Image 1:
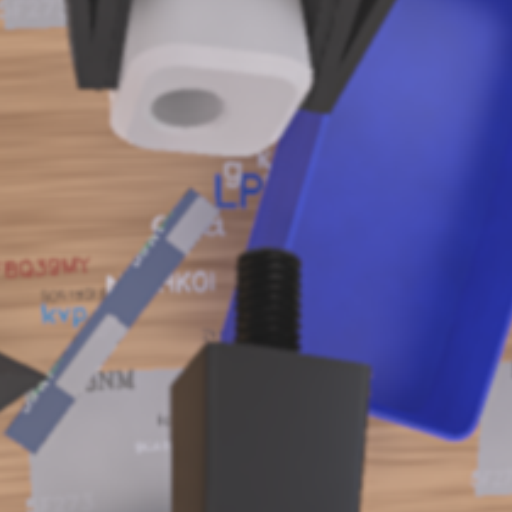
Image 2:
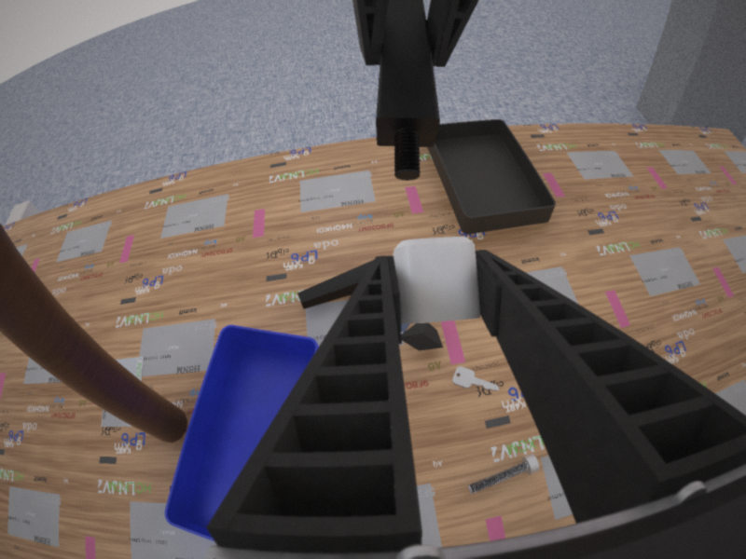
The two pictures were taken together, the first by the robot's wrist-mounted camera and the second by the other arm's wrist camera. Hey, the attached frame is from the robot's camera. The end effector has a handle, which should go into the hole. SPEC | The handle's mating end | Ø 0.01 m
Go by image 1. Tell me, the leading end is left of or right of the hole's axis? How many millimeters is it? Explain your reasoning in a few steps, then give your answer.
Leading end at [269, 259], hole at [187, 112]
Gap along the axis ≈ 25.9 mm
Pushed straight in, it lands at [254, 114]
Its miss has a component of 66.4 px right
Scale that way ≈ 6.5 px/mm
Offset = 66.4 / 6.5 = 10.2 mm
Final answer: Right, 10.2 mm

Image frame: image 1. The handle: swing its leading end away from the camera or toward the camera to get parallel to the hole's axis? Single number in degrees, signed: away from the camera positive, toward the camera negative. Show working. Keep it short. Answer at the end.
If it were straight, the handle would be seen about 64° from end-on
It's seen about 66° from end-on
Its tail end leans 66 - 64 = 2° away from the camera, so its leading end points toward the camera
Final answer: 2

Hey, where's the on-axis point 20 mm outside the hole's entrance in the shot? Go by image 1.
[196, 222]

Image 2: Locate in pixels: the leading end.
[407, 176]

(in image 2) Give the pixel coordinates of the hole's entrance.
[440, 243]

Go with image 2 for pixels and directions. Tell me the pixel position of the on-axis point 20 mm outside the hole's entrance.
[435, 190]

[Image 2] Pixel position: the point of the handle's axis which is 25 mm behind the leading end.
[406, 118]

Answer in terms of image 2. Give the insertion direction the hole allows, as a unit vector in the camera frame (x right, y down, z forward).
[0.06, 0.99, -0.08]

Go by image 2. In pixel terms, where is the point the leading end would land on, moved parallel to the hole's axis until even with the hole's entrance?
[413, 244]
